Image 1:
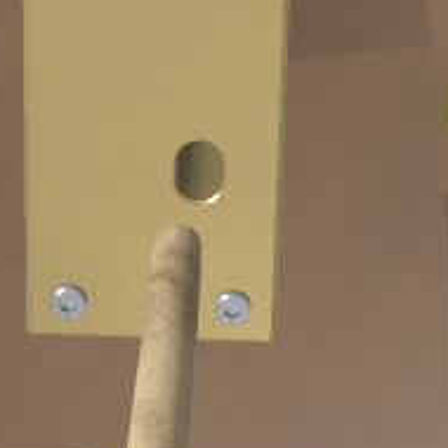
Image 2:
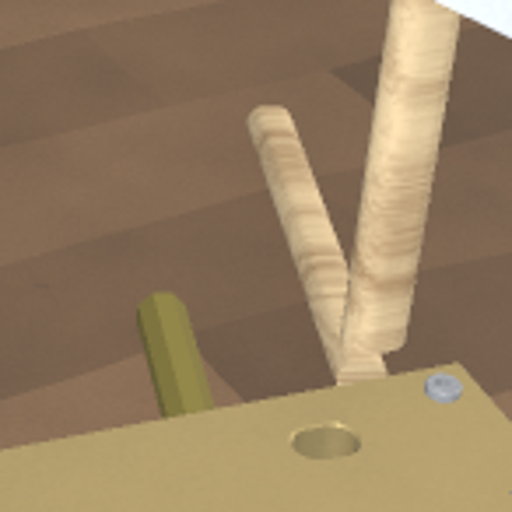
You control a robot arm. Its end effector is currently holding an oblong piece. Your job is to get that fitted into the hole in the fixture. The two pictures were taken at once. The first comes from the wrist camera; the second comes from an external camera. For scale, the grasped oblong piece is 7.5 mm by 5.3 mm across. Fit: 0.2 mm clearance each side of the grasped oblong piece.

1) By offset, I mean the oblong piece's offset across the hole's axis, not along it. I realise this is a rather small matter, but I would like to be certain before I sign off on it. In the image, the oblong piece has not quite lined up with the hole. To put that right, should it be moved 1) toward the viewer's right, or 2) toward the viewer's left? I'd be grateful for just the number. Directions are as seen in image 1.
1
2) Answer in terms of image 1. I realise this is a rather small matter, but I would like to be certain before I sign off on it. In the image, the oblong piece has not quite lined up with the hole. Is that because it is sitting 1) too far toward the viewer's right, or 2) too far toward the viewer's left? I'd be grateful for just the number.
2
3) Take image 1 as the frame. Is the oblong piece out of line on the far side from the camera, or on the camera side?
On the far side from the camera, 2.9 mm.
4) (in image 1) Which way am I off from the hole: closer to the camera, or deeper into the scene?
Deeper into the scene.
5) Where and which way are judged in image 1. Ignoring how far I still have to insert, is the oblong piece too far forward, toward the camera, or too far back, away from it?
It's too far back.
